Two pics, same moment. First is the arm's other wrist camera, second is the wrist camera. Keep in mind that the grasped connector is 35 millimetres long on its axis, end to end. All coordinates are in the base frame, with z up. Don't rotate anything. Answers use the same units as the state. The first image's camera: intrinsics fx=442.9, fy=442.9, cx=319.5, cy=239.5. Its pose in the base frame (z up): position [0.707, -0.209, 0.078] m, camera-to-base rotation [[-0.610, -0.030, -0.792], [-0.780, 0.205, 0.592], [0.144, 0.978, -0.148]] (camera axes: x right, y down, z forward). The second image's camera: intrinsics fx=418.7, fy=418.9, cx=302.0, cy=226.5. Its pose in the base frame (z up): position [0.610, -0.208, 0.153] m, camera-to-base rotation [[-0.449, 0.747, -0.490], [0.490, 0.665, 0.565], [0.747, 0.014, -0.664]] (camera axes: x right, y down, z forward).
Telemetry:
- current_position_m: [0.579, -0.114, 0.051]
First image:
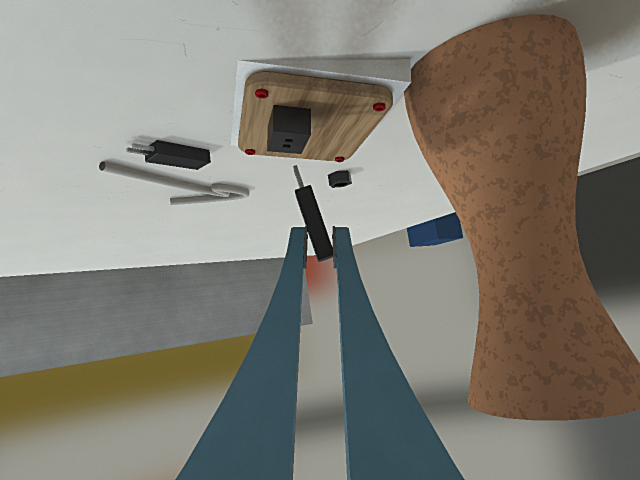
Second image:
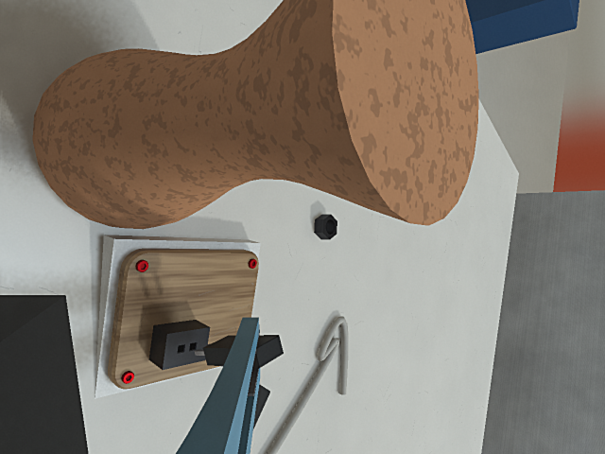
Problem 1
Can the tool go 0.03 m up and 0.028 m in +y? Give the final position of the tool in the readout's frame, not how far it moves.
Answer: [0.579, -0.086, 0.081]
